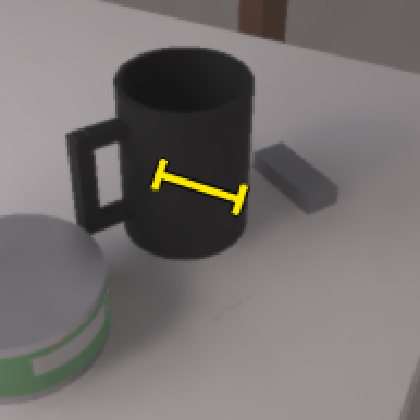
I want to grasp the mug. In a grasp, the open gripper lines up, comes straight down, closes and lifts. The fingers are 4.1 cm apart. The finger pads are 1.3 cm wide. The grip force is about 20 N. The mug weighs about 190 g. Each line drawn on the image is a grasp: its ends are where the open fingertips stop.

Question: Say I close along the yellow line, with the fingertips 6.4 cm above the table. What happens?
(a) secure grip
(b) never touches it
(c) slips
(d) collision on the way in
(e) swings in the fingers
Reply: b
